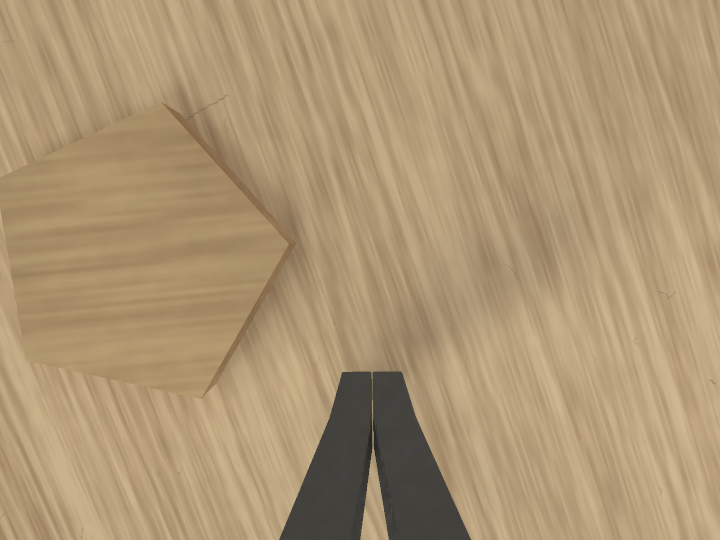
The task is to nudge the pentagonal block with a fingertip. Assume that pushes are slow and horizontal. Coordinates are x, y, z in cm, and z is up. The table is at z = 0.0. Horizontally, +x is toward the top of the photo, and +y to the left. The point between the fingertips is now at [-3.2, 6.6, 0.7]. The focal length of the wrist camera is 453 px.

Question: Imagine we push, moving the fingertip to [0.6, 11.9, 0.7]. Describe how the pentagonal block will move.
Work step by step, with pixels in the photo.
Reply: The push goes from [372, 386] to [190, 259].
In the photo, it goes mostly left.
The center of mass is at [145, 258].
The push's line passes above the center of mass.
Pushing left, above the center of mass, turns it counterclockwise.
Answer: It slides, and turns counterclockwise by about 10° (seen from above).
